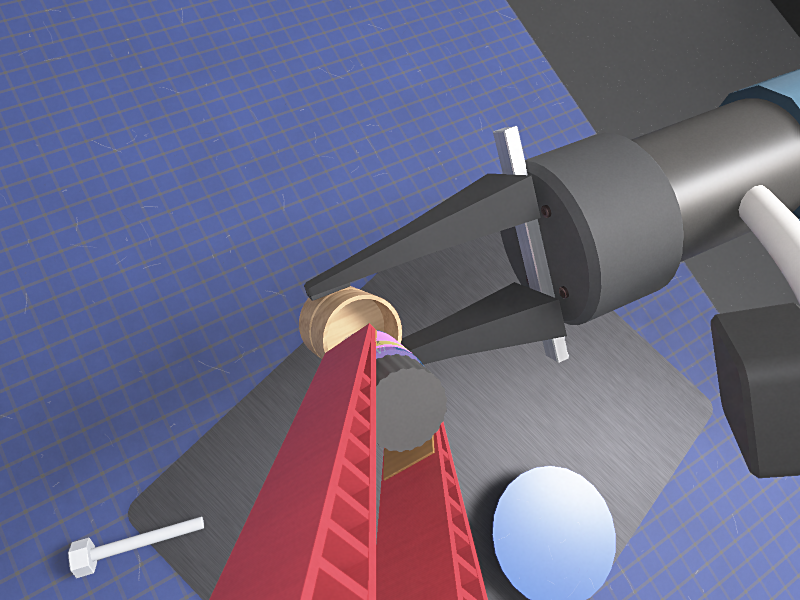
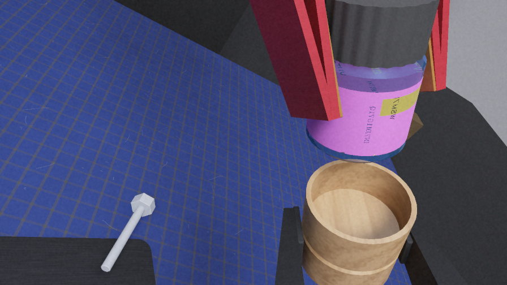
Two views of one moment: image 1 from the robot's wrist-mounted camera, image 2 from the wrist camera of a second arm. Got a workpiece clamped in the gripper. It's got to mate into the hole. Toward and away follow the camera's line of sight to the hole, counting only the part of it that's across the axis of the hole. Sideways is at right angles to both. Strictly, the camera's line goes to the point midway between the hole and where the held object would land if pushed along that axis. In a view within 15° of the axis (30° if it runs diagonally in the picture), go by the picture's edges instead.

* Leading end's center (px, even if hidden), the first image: [364, 365]
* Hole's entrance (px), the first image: [363, 336]
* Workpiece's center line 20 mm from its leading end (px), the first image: [385, 386]
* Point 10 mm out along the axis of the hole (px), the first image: [375, 343]
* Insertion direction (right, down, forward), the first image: [-0.44, -0.16, 0.88]
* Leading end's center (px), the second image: [353, 137]
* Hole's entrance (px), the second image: [360, 197]
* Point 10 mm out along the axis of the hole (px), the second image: [367, 172]
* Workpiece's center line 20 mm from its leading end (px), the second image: [365, 68]
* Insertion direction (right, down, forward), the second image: [0.00, 0.74, 0.67]
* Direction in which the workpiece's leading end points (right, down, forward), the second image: [0.02, 0.81, 0.59]
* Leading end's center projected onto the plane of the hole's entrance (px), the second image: [344, 176]
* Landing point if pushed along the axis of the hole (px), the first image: [347, 353]
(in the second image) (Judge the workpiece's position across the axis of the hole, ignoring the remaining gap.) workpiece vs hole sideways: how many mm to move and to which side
5.6 mm, right
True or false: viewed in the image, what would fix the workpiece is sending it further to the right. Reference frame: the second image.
True
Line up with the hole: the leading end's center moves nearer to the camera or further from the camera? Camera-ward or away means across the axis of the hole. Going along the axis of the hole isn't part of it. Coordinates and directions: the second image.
Nearer
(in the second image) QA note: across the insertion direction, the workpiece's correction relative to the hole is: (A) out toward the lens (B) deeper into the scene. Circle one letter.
A
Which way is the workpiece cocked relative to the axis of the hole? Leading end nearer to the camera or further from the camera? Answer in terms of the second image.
Nearer
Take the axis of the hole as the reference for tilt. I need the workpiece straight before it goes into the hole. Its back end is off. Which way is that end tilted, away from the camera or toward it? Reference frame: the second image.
Away from the camera.
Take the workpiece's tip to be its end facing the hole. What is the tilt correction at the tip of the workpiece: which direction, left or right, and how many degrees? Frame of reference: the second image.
Left, 3°
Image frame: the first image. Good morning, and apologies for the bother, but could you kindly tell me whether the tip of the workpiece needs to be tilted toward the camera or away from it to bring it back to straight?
Toward
